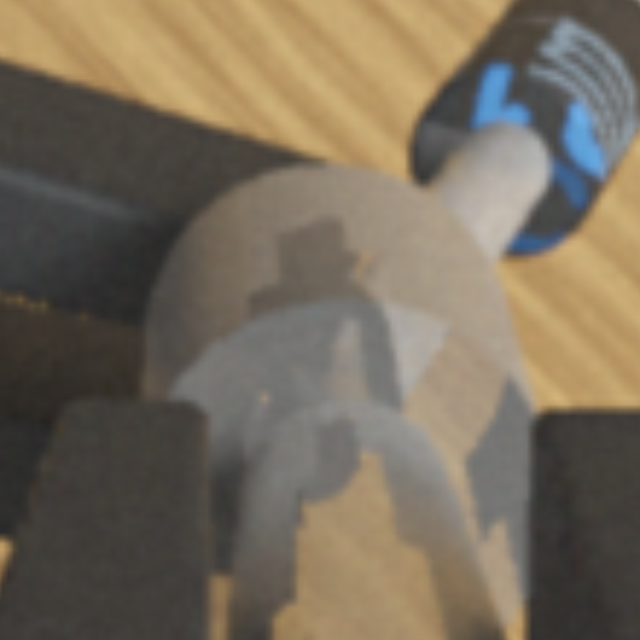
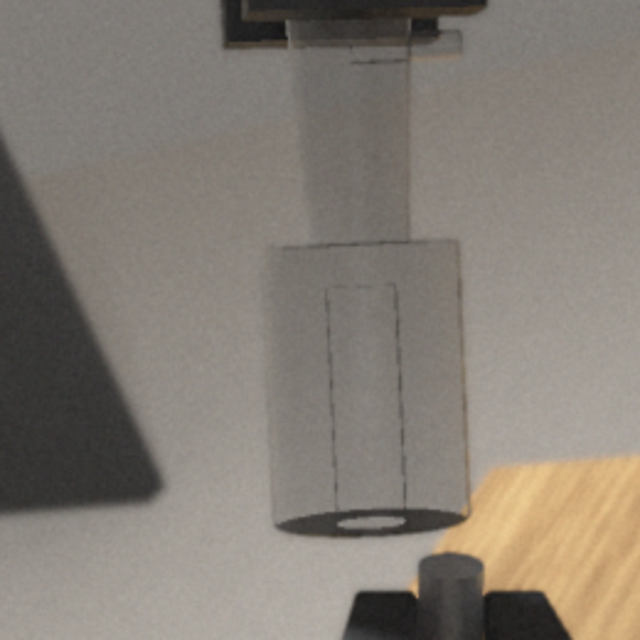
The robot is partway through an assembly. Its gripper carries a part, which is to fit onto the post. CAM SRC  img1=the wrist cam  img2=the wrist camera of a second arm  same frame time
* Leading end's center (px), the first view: [327, 340]
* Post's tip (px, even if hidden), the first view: [301, 446]
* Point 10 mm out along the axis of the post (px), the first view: [254, 512]
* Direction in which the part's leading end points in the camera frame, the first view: [0.02, -0.15, 0.99]
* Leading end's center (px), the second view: [372, 522]
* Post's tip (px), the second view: [450, 565]
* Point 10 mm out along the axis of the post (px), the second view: [452, 452]
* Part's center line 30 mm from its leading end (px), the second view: [355, 160]
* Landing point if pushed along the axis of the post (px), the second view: [372, 562]
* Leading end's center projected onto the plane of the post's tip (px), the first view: [343, 319]
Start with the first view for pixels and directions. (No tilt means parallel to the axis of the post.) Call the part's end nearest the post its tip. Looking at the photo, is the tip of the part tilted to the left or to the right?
To the left.
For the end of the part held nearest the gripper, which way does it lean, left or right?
right
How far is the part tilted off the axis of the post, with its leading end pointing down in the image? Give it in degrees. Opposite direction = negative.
0
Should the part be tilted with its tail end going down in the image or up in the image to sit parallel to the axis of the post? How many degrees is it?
0°
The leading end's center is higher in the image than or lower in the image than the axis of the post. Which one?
Higher
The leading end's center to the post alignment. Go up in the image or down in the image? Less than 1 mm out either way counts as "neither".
Down
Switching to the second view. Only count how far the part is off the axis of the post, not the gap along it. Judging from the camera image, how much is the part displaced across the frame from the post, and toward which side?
7 mm toward the left
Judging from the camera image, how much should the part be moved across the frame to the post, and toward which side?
7 mm toward the right
